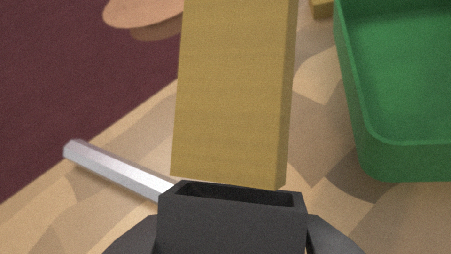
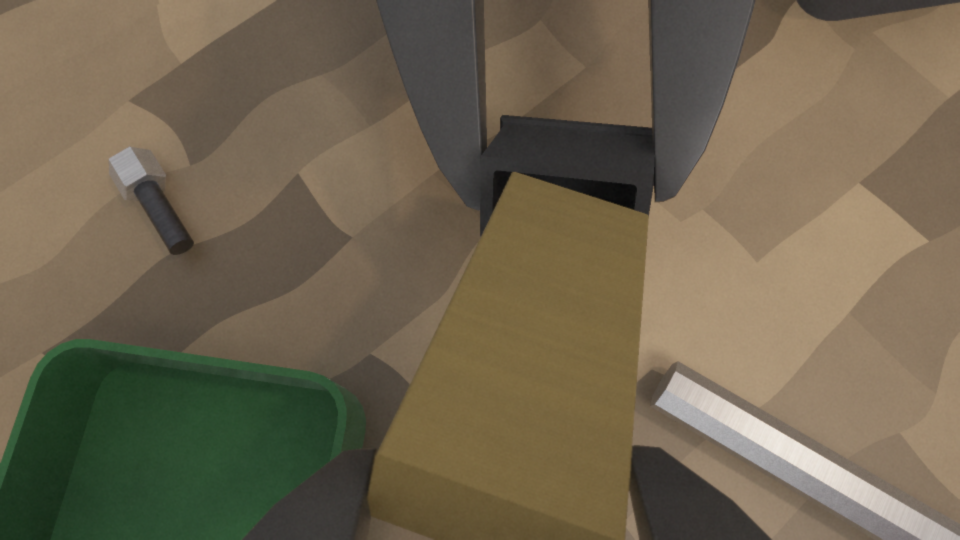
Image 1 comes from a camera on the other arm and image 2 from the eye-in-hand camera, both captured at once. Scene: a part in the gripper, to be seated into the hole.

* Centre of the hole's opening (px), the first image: [235, 193]
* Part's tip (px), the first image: [227, 180]
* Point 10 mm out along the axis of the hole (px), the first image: [237, 161]
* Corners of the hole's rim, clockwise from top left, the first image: [172, 194], [188, 182], [292, 193], [294, 207]
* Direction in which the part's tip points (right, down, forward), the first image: [-0.08, 1.00, -0.03]
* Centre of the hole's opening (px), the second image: [561, 206]
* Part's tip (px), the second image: [571, 218]
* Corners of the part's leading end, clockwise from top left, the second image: [512, 170], [649, 215], [628, 263], [498, 220]
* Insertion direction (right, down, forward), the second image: [0.24, -0.48, 0.84]
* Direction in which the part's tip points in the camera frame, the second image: [0.24, -0.55, 0.80]
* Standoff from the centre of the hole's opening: 3.8 mm
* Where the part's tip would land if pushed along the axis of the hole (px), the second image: [573, 212]
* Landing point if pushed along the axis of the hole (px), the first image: [226, 191]
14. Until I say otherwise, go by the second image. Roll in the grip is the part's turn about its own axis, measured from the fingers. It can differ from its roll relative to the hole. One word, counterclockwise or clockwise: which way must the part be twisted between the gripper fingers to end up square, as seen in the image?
counterclockwise
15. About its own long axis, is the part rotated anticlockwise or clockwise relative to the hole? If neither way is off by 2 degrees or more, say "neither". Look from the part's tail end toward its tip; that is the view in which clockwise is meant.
Clockwise
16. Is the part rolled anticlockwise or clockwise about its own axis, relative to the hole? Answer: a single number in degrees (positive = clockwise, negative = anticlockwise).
13
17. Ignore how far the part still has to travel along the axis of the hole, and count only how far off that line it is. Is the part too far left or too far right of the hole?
right
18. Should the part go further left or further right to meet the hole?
left
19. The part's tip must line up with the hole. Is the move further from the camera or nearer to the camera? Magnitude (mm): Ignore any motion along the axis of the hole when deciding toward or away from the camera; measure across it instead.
0.4 mm nearer
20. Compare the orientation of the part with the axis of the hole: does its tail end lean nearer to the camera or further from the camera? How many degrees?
4 degrees further
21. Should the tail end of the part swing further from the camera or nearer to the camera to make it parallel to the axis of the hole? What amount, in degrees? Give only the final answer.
4 degrees nearer
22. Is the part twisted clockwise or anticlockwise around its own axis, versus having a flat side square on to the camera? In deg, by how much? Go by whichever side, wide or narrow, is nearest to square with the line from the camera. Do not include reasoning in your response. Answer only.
4 degrees clockwise
